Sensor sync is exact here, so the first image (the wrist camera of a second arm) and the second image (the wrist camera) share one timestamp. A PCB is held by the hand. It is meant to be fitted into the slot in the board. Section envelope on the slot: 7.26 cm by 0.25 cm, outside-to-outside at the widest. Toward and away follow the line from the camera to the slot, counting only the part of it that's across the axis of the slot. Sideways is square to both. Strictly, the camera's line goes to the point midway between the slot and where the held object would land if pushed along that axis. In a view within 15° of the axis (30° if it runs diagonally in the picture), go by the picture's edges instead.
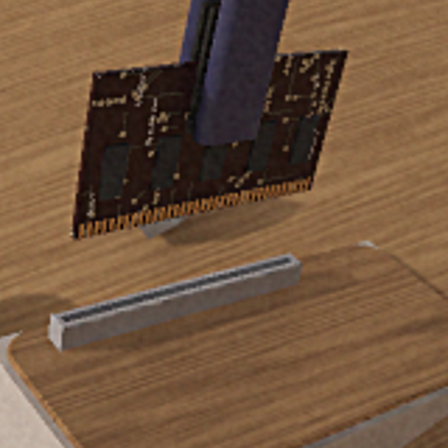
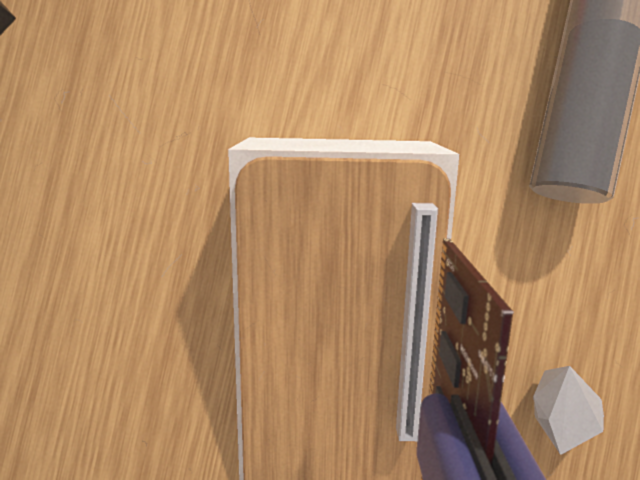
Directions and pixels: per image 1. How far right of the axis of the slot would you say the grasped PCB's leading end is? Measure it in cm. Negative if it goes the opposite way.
-0.03

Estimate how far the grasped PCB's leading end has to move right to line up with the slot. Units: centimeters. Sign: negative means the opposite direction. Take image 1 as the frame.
0.03

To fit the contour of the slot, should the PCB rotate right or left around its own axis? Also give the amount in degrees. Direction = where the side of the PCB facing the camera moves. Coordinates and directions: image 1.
0°

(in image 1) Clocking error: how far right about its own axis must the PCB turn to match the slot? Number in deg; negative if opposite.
0
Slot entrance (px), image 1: (185, 286)
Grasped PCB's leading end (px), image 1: (199, 211)
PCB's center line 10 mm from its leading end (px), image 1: (207, 176)
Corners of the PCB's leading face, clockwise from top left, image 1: (76, 235), (302, 188), (306, 191), (79, 239)
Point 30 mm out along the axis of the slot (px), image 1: (206, 186)
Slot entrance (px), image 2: (417, 333)
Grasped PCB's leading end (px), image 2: (433, 374)
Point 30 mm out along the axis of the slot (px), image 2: (439, 391)
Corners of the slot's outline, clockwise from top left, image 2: (422, 216), (431, 217), (412, 435), (404, 435)
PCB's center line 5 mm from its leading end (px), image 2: (437, 385)
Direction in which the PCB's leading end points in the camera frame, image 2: [0.00, -0.28, 0.96]
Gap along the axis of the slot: 2.29 cm
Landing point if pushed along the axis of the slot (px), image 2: (417, 332)
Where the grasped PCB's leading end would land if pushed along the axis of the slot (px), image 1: (184, 287)
